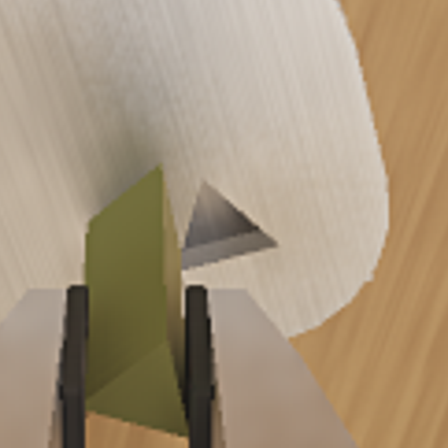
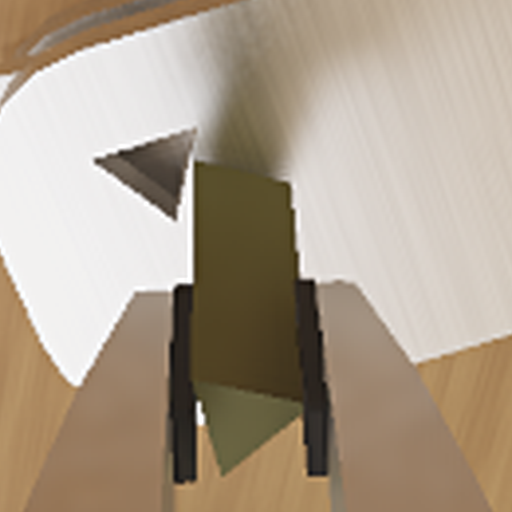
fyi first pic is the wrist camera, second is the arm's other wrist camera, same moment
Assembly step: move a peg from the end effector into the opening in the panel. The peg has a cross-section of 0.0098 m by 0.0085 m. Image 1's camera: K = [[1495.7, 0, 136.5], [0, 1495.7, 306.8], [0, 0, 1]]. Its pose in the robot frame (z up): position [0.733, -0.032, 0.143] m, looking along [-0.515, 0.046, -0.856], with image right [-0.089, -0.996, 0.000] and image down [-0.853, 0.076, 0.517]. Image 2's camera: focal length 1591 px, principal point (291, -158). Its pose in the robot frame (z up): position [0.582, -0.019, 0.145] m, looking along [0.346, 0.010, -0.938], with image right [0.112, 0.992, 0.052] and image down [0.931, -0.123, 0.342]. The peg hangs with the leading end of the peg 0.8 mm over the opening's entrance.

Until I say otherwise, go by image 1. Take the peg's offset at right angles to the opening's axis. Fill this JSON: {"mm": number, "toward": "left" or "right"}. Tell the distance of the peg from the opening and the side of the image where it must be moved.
{"mm": 7.4, "toward": "right"}
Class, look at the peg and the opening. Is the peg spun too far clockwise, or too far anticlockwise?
clockwise
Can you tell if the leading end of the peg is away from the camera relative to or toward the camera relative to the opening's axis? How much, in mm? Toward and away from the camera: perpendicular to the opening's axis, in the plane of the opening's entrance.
toward, 3.2 mm
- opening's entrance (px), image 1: (219, 232)
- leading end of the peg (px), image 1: (143, 212)
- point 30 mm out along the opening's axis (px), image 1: (236, 406)
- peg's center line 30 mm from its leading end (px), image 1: (144, 384)
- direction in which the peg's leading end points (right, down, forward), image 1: [0.00, -0.52, 0.86]
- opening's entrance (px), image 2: (154, 170)
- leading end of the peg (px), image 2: (234, 195)
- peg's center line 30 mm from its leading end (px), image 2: (241, 406)
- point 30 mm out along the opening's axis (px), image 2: (143, 375)
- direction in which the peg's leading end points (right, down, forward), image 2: [-0.05, -0.34, 0.94]
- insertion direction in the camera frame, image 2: [-0.05, -0.34, 0.94]
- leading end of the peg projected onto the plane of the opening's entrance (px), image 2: (234, 190)
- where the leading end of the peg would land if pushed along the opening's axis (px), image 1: (143, 208)
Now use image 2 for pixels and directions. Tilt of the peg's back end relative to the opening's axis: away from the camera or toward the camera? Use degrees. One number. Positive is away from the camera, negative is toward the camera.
0.0
